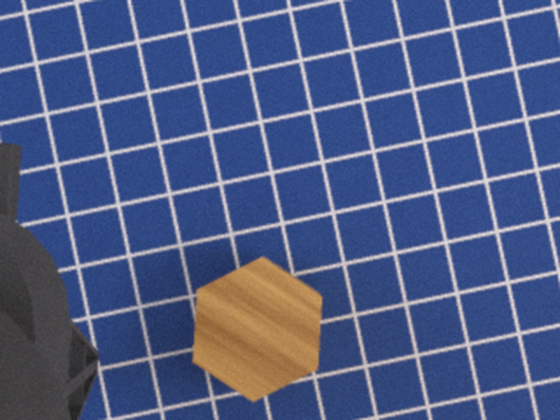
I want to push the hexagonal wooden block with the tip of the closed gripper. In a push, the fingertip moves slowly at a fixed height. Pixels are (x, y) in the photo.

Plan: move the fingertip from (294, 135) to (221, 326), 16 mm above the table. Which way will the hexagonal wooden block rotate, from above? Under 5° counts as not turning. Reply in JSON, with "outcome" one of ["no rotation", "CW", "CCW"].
{"outcome": "CCW"}
